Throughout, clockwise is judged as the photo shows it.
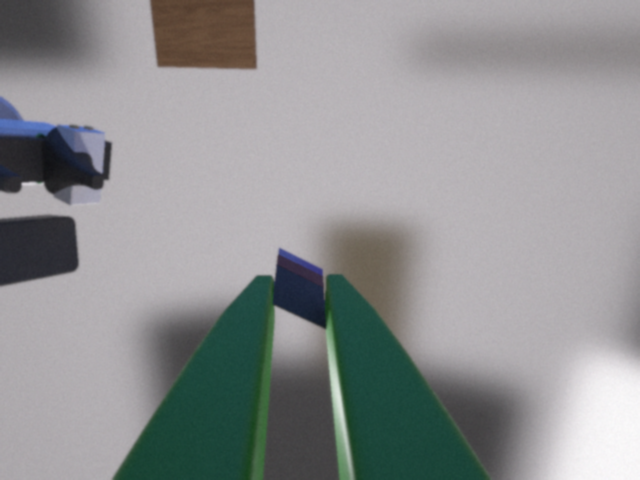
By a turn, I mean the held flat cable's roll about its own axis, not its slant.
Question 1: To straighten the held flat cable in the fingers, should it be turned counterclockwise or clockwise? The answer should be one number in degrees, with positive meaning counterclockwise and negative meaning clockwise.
29

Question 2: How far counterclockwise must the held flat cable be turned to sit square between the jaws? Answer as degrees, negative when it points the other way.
29
